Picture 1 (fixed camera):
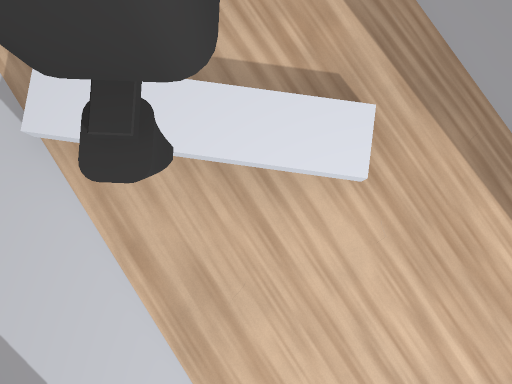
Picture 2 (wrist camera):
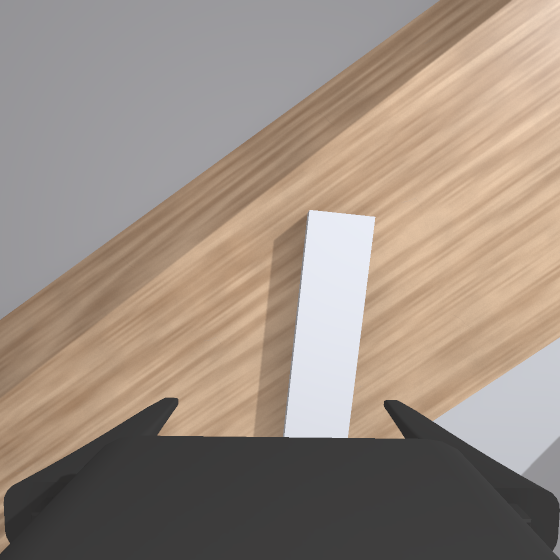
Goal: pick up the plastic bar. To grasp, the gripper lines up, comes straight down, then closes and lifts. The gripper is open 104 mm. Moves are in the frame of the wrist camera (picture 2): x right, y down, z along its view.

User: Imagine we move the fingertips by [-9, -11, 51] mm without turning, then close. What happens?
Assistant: A finger hits the plastic bar on the way in.

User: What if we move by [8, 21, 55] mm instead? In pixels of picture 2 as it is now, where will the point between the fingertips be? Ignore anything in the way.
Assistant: [292, 402]

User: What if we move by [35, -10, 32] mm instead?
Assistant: [338, 365]
